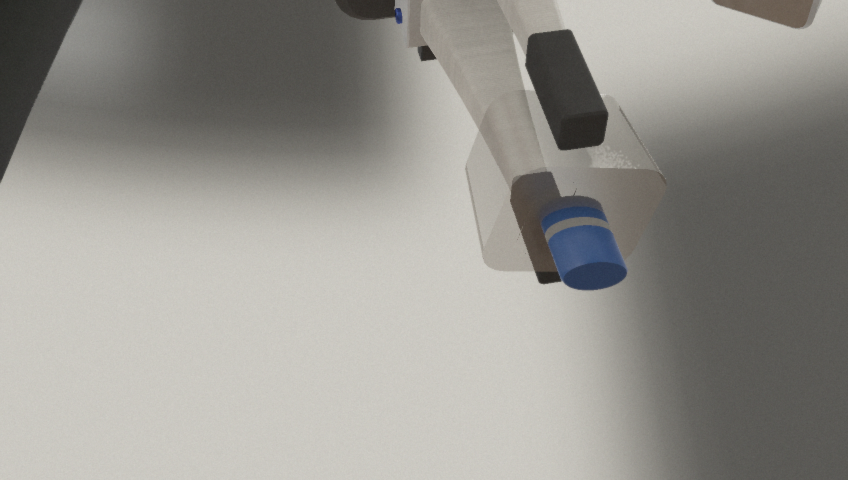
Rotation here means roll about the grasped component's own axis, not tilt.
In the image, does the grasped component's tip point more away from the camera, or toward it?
Toward

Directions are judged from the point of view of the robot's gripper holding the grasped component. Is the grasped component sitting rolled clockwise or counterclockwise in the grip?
Counterclockwise
